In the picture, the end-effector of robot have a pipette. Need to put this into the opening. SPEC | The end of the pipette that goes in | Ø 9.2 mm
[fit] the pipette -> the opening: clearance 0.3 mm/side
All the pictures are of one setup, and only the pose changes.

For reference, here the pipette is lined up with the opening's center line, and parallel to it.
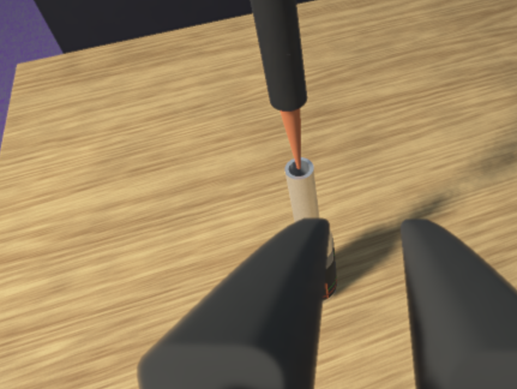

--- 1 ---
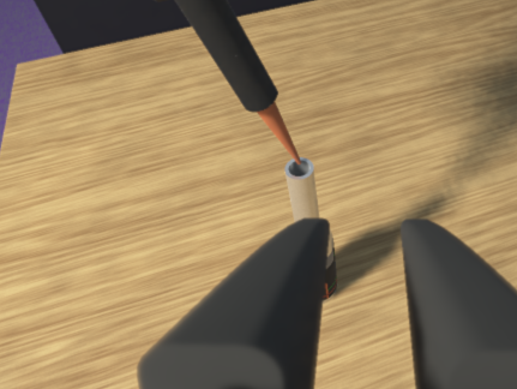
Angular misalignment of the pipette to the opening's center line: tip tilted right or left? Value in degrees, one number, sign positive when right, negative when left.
16
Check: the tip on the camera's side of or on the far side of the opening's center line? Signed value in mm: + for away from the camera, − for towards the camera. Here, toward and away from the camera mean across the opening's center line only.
3
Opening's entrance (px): (299, 168)

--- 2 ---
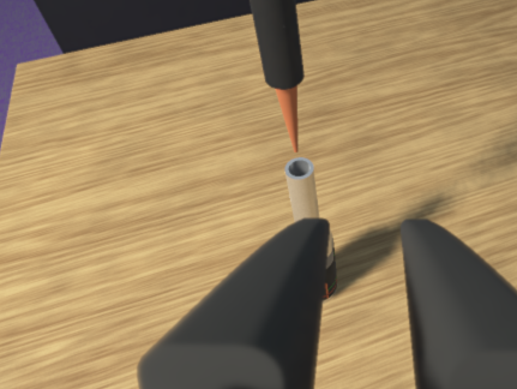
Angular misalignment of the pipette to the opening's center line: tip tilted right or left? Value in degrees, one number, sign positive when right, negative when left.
0
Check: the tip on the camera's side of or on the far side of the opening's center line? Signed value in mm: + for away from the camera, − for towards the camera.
0
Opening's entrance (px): (299, 168)

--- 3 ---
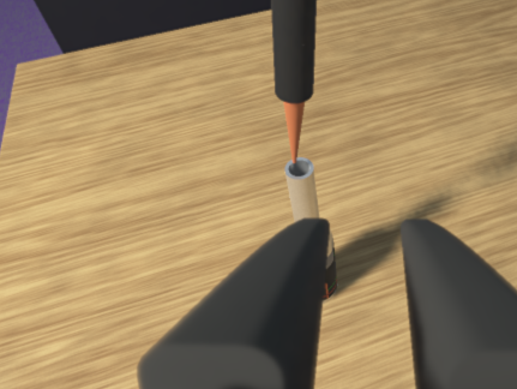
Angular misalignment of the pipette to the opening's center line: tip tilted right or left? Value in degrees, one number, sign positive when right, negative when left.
-6
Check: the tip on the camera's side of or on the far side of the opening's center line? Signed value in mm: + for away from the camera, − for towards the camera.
0
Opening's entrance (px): (299, 168)

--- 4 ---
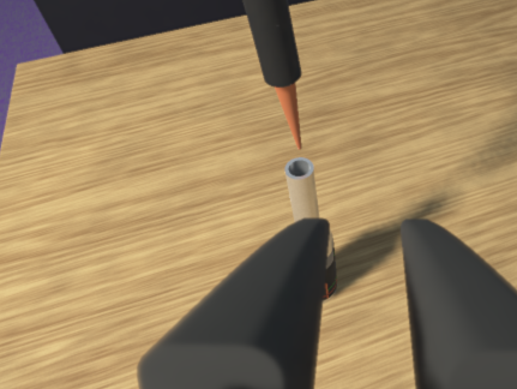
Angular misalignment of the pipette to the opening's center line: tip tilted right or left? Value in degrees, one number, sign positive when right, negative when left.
3
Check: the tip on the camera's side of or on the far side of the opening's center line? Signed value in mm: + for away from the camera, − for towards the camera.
5
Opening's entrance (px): (299, 168)

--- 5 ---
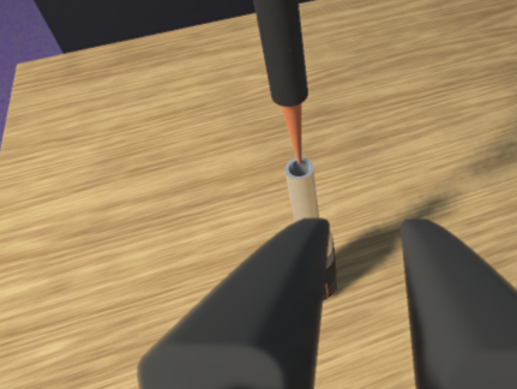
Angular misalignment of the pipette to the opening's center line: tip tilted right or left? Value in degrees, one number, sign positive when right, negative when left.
0
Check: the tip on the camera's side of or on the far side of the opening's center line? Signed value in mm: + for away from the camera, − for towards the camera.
3
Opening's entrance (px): (299, 168)

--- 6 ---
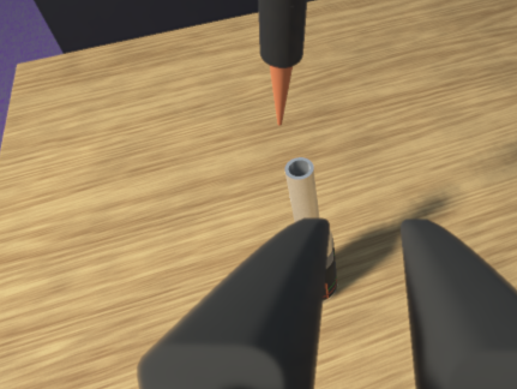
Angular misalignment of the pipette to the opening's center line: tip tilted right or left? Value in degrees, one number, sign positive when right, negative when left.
-7
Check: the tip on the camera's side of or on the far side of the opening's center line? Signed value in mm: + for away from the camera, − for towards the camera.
1
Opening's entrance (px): (299, 168)

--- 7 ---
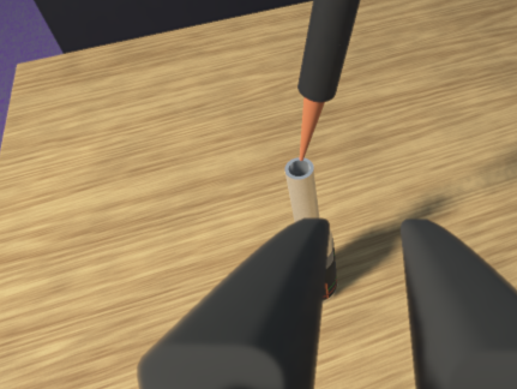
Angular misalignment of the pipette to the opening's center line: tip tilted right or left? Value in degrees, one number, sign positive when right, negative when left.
-13
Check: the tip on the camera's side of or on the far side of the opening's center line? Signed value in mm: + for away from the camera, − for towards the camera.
-2
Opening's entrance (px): (299, 168)
